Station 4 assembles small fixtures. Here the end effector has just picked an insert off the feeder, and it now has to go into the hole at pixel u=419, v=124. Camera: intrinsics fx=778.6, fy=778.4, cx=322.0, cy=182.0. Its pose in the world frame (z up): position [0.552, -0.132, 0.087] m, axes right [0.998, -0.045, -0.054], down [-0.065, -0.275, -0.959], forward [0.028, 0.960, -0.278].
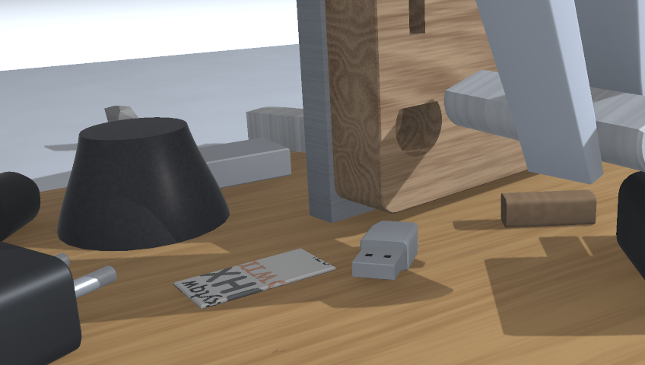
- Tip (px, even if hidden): (464, 95)
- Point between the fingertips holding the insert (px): (592, 149)
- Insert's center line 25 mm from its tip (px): (525, 107)
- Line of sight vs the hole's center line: 46 deg
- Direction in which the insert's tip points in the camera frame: [-0.55, -0.23, 0.80]
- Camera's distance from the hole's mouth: 25.0 cm
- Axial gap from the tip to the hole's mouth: 9 mm
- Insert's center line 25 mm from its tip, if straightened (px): (530, 104)
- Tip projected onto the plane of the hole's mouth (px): (443, 92)

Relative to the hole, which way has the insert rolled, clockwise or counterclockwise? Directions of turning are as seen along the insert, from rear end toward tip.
Counterclockwise

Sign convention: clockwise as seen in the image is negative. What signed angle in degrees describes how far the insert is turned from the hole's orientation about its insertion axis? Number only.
17

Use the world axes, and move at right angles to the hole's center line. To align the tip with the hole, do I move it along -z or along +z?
-z

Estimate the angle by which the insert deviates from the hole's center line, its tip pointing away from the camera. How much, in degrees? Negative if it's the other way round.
4

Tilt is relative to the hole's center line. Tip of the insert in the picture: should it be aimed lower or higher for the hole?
lower

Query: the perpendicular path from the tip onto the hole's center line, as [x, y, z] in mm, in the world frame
[-9.1, -6.6, -8.6]

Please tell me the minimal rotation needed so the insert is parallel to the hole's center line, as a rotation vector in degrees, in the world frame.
[-1, -1, 5]

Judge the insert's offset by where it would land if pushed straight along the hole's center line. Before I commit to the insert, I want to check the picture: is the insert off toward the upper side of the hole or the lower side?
It's off toward the upper side in the picture.

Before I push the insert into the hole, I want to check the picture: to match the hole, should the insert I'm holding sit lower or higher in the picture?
lower

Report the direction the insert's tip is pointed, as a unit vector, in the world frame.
[-0.52, 0.86, 0.03]

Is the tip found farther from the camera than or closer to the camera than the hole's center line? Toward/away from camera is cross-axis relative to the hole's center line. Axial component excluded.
Farther
